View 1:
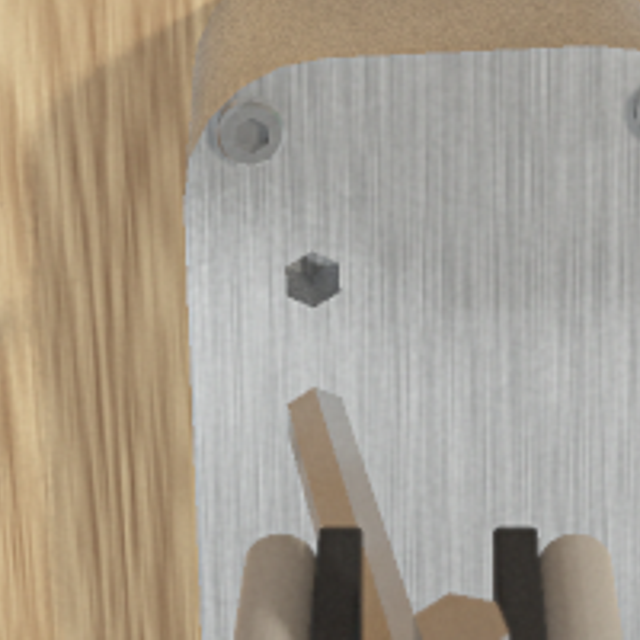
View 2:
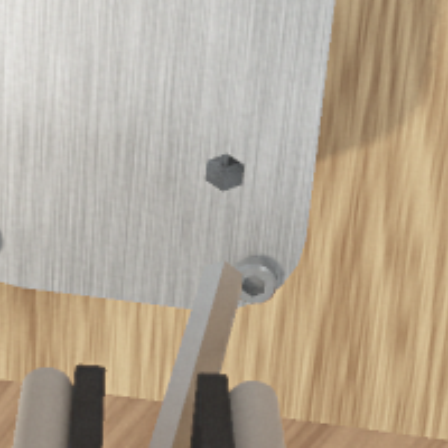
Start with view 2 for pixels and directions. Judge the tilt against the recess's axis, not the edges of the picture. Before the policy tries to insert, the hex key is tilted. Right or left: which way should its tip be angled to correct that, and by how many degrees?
Left, 7 degrees
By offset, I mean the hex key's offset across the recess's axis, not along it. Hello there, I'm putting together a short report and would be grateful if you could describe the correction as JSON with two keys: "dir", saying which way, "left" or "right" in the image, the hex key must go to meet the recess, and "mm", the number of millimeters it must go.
{"dir": "left", "mm": 0.7}
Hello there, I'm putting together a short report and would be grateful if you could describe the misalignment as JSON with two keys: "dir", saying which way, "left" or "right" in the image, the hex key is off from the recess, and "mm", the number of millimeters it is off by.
{"dir": "right", "mm": 0.7}
